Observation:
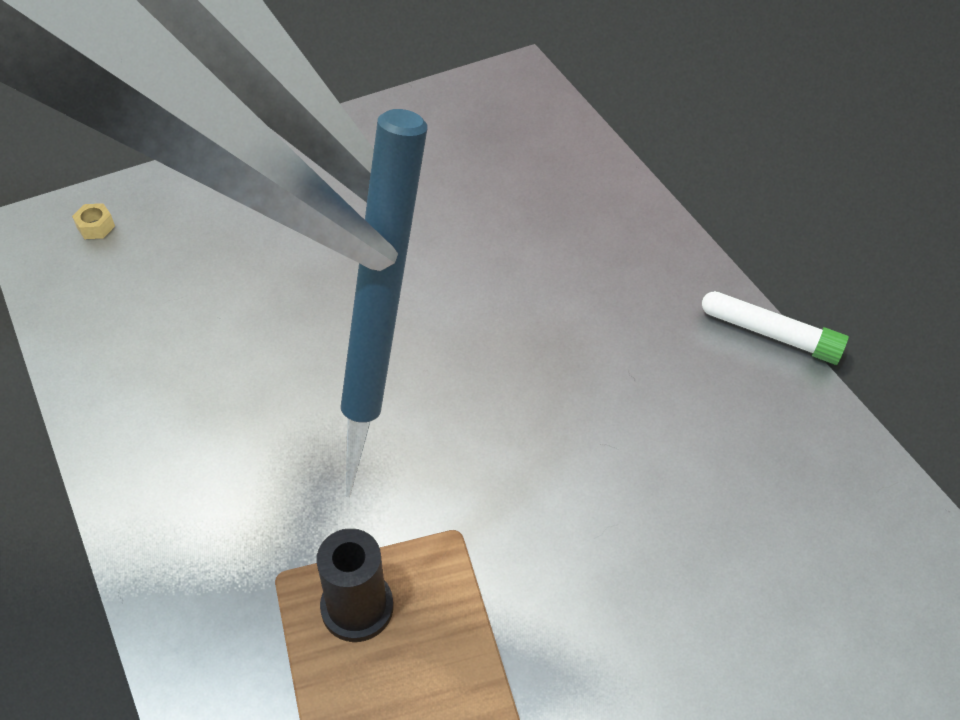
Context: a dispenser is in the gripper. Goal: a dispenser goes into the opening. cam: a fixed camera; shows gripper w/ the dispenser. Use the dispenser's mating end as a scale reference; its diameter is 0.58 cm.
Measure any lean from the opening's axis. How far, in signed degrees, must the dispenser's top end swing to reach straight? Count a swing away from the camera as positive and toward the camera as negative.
-10.4°
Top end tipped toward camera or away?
away
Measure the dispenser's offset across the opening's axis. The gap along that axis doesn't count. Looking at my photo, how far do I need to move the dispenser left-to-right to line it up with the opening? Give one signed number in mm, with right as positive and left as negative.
-2.3 mm
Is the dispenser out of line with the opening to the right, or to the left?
right
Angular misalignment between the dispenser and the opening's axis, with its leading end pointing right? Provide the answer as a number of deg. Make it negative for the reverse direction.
-11.5
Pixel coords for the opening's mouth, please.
[348, 557]
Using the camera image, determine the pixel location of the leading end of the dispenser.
[348, 495]
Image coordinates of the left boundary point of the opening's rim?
[332, 560]
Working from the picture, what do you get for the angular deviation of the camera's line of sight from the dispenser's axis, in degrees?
42.1°
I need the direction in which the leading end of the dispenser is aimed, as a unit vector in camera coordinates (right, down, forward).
[-0.18, 0.76, 0.63]
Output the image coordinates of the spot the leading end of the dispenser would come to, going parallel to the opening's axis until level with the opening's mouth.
[357, 556]
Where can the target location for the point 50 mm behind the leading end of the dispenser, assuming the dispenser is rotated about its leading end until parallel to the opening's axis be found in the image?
[329, 375]
